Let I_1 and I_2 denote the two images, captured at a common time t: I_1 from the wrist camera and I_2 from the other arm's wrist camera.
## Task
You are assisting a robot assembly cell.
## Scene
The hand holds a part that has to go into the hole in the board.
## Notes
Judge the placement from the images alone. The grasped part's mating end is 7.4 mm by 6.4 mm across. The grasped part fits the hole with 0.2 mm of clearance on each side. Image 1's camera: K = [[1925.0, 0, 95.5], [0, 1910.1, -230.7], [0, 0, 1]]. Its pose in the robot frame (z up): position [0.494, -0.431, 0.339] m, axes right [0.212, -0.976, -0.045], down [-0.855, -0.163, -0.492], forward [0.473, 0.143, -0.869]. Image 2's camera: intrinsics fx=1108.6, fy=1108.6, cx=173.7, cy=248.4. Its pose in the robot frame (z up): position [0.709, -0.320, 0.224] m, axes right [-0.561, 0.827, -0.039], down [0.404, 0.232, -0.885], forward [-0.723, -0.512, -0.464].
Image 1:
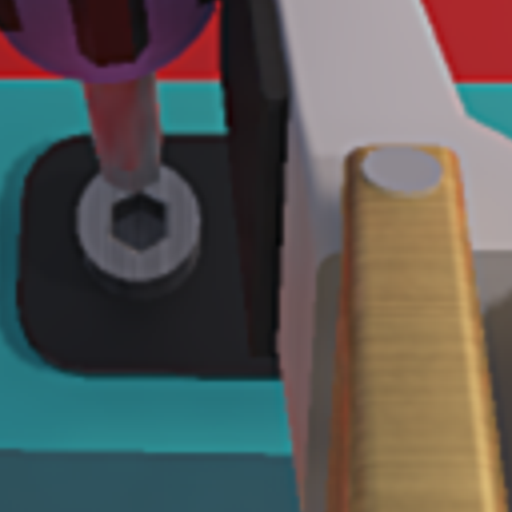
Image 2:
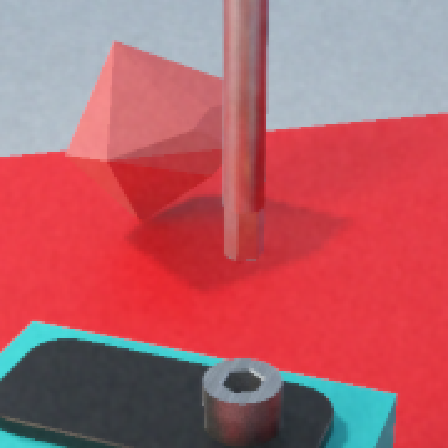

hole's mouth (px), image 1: (138, 219)
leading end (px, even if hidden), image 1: (131, 165)
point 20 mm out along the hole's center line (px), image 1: (133, 169)
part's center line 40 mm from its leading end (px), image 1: (112, 36)
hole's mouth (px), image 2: (242, 380)
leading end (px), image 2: (243, 254)
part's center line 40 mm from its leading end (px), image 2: (245, 37)
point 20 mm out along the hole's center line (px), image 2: (241, 288)
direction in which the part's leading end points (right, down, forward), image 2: [0.02, 0.89, 0.46]
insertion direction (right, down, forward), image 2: [0.04, 0.88, 0.46]
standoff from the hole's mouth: 0.026 m
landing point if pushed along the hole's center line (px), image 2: (245, 376)
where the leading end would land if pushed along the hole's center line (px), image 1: (138, 231)
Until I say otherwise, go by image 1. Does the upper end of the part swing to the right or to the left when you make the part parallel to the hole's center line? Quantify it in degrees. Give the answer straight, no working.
right, 1°
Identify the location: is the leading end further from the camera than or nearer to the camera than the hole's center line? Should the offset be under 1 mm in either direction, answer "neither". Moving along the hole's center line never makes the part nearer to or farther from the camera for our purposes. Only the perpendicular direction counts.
nearer
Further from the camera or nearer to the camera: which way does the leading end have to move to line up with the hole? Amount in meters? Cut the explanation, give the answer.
further, 0.001 m
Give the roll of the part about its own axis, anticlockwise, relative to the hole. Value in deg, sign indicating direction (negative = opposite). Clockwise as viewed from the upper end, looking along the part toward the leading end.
1
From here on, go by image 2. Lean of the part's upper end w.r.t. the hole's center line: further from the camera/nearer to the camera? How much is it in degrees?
0°
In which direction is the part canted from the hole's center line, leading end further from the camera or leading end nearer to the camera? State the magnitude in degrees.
0°
